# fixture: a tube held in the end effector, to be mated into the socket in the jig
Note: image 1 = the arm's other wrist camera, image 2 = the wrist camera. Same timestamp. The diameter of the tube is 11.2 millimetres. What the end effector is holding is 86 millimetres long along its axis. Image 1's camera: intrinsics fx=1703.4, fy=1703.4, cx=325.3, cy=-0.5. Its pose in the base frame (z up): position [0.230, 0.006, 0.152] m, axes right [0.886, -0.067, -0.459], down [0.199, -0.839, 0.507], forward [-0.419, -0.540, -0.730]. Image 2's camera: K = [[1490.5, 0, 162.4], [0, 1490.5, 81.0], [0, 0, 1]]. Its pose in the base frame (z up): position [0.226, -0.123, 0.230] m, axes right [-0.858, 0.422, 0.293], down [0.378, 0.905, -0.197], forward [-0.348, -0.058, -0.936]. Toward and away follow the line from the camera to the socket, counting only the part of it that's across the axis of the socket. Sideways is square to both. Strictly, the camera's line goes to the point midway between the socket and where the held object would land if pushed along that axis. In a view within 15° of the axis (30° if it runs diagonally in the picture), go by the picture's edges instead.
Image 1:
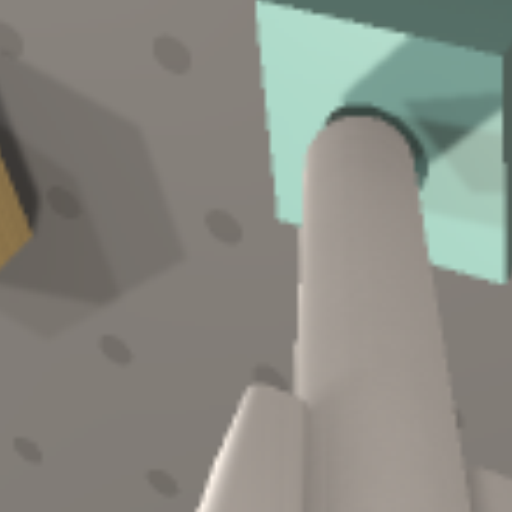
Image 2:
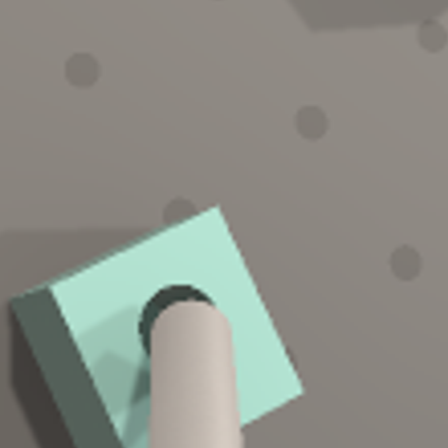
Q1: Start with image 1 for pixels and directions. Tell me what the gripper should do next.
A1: Swing the tube's rear end 11.8 deg left and 32.9 deg farther from the camera, pivoting on its leading end. Shift the tube 1 mm farther from the camera. Then guide it straight in.
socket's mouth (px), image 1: (374, 152)
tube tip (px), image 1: (358, 168)
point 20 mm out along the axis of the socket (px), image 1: (282, 273)
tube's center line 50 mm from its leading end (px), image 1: (372, 383)
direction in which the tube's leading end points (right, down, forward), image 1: [0.00, -0.21, 0.98]
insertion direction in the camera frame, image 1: [0.46, -0.51, 0.73]
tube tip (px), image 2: (191, 336)
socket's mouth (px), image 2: (180, 328)
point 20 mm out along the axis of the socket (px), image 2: (228, 321)
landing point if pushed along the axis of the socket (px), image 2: (181, 337)
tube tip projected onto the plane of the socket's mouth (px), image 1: (377, 144)

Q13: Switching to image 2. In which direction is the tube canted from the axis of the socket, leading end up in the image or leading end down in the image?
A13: up

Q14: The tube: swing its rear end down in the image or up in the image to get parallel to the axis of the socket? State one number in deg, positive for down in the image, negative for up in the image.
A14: -28.3
